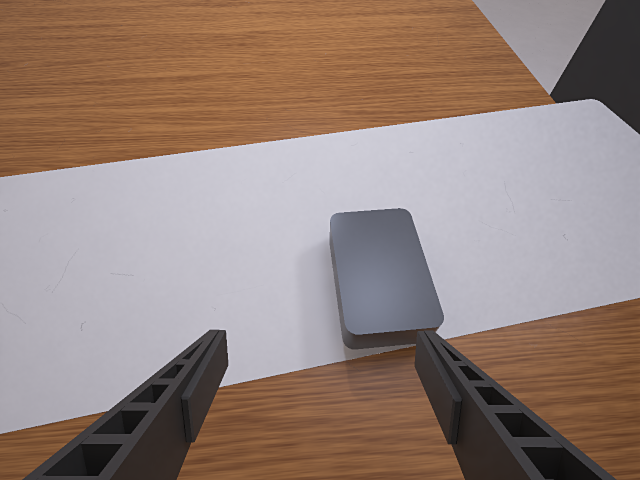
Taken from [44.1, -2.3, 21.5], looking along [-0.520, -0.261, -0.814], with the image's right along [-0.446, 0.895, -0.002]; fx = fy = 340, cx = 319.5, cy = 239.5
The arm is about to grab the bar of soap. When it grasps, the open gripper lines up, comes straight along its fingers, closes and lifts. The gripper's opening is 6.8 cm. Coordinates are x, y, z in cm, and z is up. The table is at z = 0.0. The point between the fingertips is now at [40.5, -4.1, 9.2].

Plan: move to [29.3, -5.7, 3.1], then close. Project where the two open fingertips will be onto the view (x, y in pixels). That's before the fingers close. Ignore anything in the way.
[323, 220] and [421, 220]

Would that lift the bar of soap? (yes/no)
no

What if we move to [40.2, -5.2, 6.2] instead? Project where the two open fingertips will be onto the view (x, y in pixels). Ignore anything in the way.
[227, 350] and [378, 351]
